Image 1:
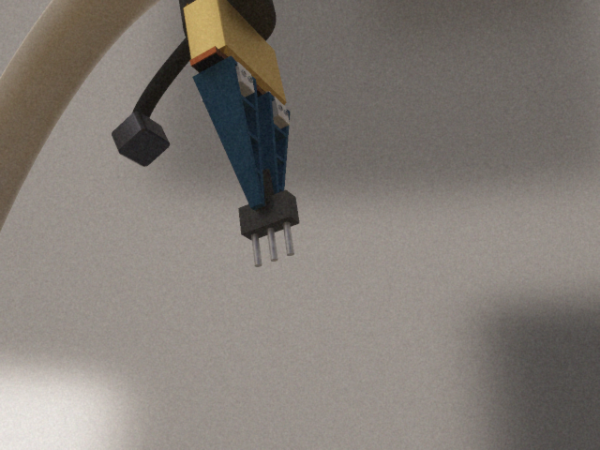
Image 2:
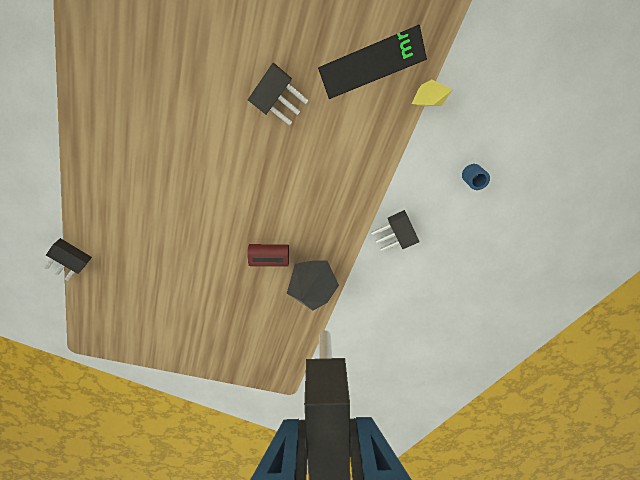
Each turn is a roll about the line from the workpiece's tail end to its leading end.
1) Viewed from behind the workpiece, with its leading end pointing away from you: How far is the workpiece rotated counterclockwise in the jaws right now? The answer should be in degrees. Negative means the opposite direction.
0
